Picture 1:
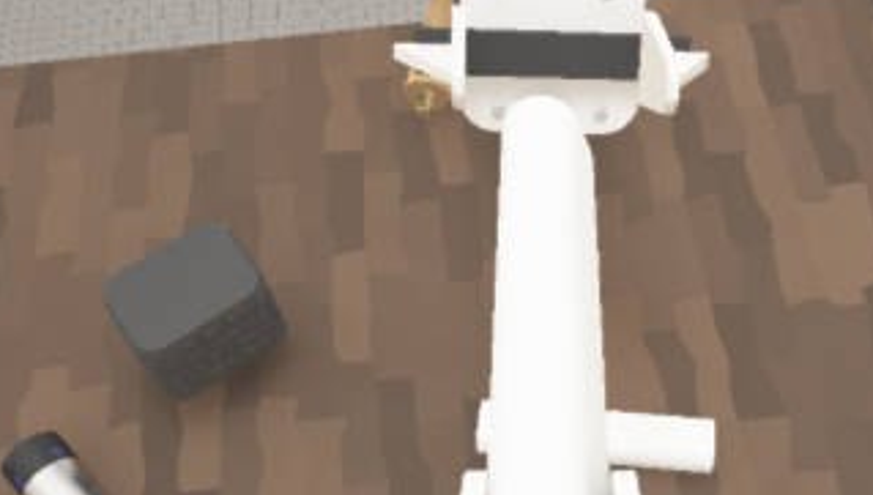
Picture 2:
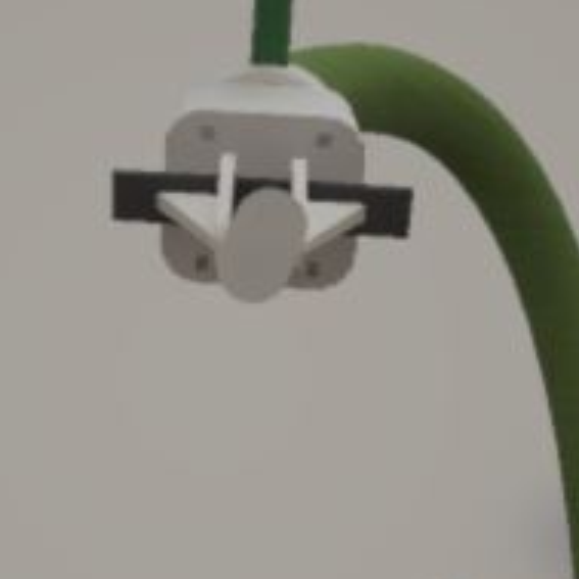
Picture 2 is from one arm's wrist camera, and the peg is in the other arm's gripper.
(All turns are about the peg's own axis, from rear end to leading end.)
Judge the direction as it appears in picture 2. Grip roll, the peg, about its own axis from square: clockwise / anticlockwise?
Clockwise
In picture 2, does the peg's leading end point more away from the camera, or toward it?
Toward
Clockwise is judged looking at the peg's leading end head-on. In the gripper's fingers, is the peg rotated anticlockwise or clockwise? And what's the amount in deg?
19 deg clockwise
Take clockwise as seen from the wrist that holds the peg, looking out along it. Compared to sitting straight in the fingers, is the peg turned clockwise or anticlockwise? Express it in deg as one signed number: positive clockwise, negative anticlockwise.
-19
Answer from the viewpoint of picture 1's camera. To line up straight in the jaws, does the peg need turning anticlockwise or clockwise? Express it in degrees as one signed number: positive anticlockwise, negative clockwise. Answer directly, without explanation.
-19
